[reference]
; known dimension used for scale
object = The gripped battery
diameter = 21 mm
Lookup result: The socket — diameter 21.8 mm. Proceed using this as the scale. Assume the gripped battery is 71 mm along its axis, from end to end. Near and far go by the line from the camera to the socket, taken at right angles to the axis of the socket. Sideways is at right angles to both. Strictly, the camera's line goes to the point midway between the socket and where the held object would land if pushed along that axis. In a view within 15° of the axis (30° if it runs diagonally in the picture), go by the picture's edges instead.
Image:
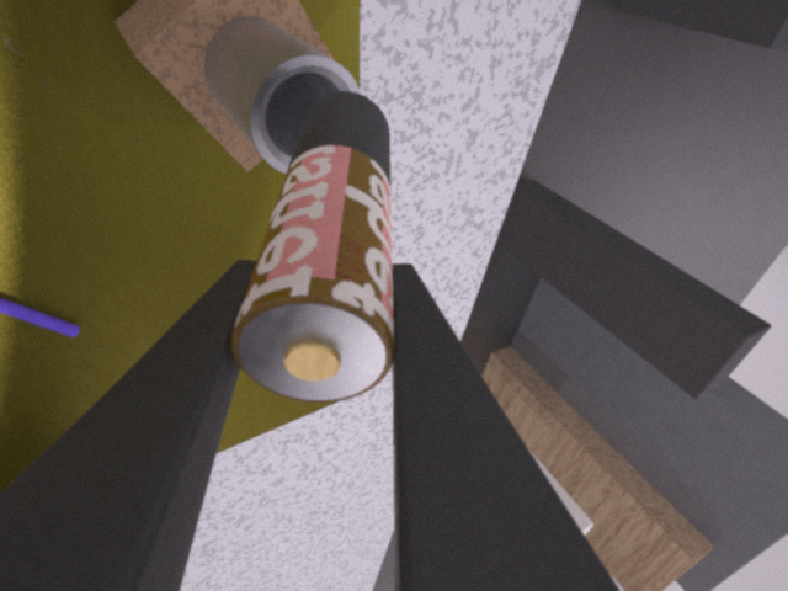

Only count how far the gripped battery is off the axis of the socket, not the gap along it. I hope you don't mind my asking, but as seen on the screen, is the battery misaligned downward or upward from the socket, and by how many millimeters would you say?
Upward, 3 mm
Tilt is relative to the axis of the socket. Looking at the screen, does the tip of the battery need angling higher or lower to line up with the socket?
Lower
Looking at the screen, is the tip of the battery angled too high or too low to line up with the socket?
Too high
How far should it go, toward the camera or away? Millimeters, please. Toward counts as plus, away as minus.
+3 mm
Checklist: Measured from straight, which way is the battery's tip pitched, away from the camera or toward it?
The tip is pitched 21° away from the camera.
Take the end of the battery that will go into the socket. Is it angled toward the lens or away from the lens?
Away from the lens
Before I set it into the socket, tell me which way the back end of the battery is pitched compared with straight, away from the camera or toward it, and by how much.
Toward the camera by 21°
